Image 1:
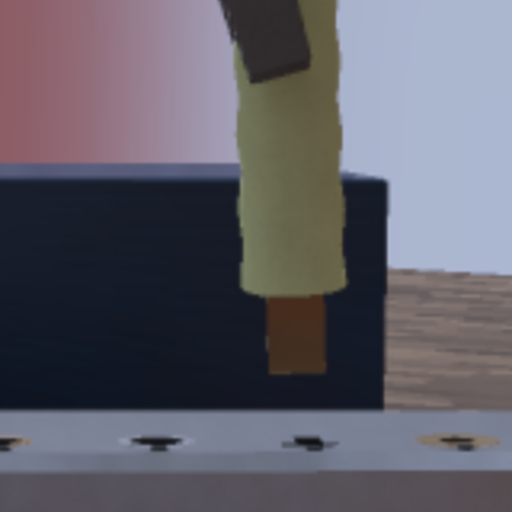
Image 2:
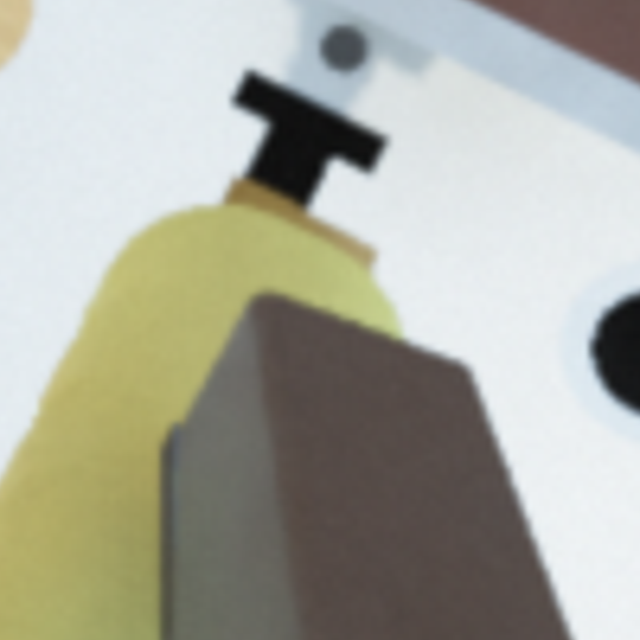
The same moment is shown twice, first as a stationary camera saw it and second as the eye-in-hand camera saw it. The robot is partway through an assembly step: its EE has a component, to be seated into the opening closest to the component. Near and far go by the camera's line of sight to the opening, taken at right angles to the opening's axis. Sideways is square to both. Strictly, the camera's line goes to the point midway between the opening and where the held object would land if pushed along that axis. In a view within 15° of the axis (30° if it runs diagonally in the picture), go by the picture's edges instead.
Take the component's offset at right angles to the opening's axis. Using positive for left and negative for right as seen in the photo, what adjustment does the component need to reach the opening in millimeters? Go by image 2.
+2 mm
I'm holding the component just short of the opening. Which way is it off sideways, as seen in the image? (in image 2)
Right.
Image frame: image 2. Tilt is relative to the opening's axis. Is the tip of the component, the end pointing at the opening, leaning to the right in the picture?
No
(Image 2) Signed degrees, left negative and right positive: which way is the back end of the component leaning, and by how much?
+3°
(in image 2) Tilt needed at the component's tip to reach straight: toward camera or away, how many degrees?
Toward, 10°
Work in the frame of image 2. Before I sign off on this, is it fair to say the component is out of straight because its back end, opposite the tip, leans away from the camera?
No
